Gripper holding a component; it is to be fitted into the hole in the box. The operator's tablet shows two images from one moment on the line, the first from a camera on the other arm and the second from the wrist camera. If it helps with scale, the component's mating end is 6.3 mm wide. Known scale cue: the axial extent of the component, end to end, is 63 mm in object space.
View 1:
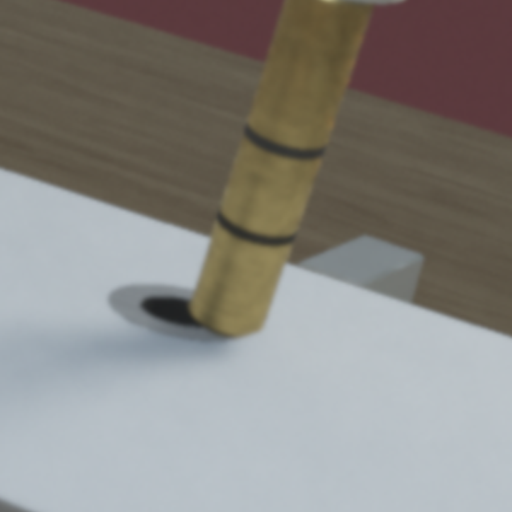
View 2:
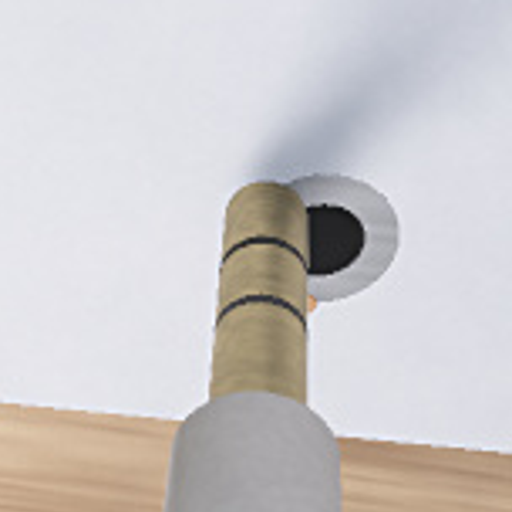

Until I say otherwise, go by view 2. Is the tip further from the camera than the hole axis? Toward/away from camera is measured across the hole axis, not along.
no
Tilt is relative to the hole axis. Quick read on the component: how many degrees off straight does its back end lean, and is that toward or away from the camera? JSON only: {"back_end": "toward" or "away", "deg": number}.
{"back_end": "toward", "deg": 7}
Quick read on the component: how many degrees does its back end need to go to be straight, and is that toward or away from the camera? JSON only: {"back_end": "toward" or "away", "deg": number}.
{"back_end": "away", "deg": 7}
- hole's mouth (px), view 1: (180, 311)
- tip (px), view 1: (223, 324)
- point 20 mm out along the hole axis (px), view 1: (232, 81)
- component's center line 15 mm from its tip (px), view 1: (277, 159)
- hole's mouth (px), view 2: (321, 240)
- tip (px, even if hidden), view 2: (266, 211)
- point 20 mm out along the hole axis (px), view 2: (348, 414)
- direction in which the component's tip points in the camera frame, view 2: [0.04, -0.54, 0.84]
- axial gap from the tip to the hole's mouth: 1 mm
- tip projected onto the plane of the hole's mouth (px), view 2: (265, 200)
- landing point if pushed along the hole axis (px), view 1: (220, 340)
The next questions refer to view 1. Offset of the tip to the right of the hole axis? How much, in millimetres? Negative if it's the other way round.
4
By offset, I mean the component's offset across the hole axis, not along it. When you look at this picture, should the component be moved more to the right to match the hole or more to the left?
left
